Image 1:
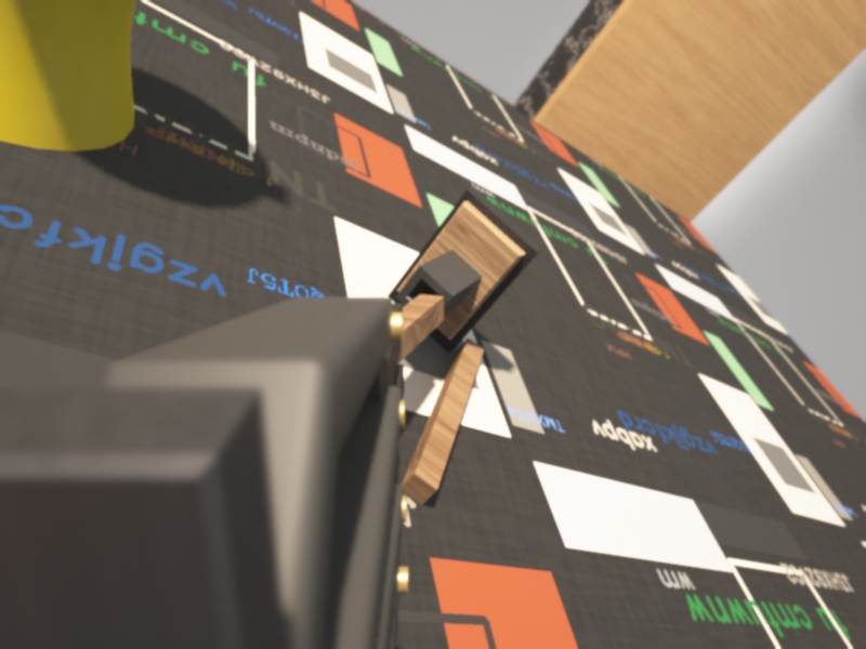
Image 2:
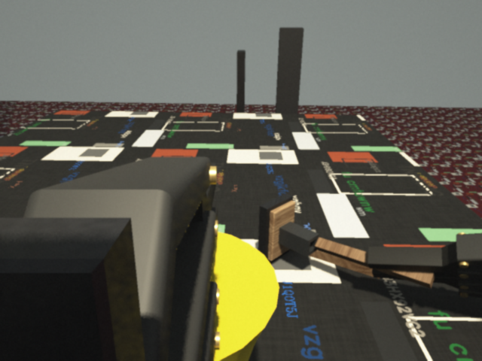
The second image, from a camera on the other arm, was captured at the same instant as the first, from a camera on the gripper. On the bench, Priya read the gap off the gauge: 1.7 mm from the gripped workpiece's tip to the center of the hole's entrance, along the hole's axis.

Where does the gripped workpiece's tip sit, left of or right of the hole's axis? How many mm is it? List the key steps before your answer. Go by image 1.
Tip at (431, 307), hole at (423, 296)
Gap along the axis ≈ 1.7 mm
Pushed straight in, it lands at (434, 305)
Its miss has a component of 10.6 px right
Scale that way ≈ 2.95 px/mm
Offset = 10.6 / 2.95 = 3.6 mm
So: right, 3.6 mm
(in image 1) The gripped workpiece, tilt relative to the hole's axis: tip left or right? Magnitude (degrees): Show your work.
Tip at (431, 307)
20 mm back along its center line: (409, 325)
If it were straight, that would be at (403, 326)
The difference has a component of 6.6 px right
At about 3.24 px/mm, that's 6.6 / 3.24 = 2.0 mm
Its back end leans asin(2.0 / 20) = 6° that way, so its tip points left
So: left, 6°
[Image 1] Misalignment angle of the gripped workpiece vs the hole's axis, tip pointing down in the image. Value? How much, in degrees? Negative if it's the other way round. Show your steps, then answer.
Tip at (431, 307)
20 mm back along its center line: (409, 325)
If it were straight, that would be at (403, 326)
The difference has a component of 1.4 px up in the image
At about 3.37 px/mm, that's 1.4 / 3.37 = 0.4 mm
Its back end leans asin(0.4 / 20) = 1° that way, so its tip points down in the image
So: +1
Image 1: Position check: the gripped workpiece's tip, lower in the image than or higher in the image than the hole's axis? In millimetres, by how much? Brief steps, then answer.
Tip at (431, 307), hole at (423, 296)
Gap along the axis ≈ 1.7 mm
Pushed straight in, it lands at (434, 305)
Its miss has a component of 7.7 px down in the image
Scale that way ≈ 3.08 px/mm
Offset = 7.7 / 3.08 = 2.5 mm
So: lower, 2.5 mm
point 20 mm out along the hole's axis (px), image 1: (394, 314)
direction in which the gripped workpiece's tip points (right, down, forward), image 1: [0.29, -0.29, 0.91]
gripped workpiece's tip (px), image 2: (318, 243)
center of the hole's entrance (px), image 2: (313, 245)
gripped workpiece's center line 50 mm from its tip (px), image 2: (384, 265)
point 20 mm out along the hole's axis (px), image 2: (336, 256)
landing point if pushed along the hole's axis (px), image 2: (316, 243)
